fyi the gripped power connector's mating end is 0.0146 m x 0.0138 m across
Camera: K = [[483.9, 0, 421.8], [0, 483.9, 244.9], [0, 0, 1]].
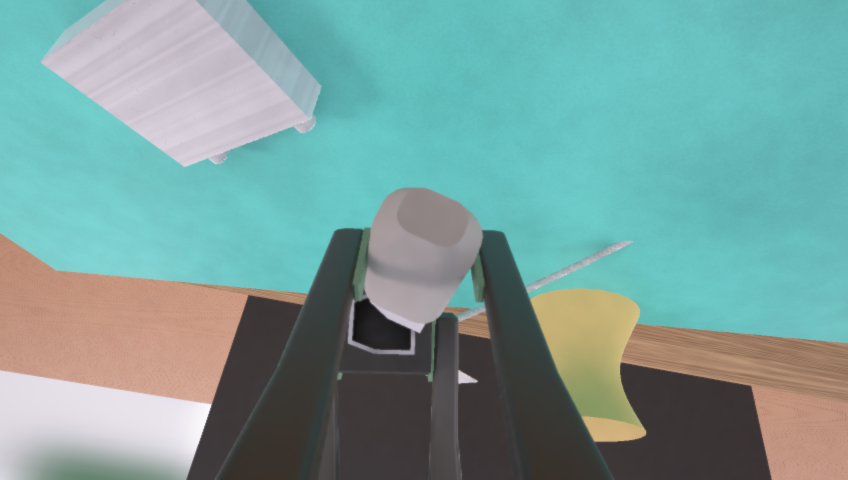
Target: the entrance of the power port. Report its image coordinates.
(382, 321)

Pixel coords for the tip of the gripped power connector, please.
(403, 297)

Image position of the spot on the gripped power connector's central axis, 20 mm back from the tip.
(414, 267)

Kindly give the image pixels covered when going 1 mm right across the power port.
3.9

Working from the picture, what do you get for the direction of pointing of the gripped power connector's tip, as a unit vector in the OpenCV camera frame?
[-0.15, 0.42, 0.89]

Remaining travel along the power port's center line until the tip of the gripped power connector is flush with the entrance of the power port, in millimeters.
Hard to tell from nearly end-on: about 0 to 9 mm. A side view would settle it.

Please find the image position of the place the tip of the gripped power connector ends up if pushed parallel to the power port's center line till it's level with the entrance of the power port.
(404, 299)

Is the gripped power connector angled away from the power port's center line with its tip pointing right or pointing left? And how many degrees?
7.4 degrees left

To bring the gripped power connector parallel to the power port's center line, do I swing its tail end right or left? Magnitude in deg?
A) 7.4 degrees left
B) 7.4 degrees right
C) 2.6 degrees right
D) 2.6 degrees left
A

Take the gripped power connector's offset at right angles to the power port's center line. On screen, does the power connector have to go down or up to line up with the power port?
Down

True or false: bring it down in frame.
True

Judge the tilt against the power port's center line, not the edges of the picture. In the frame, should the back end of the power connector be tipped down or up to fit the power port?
down

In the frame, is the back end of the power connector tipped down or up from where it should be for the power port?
up

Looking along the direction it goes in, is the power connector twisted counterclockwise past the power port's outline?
No.

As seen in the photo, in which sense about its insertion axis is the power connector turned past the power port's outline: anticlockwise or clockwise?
clockwise

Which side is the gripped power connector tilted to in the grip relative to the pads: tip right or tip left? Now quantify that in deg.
8.1 degrees left
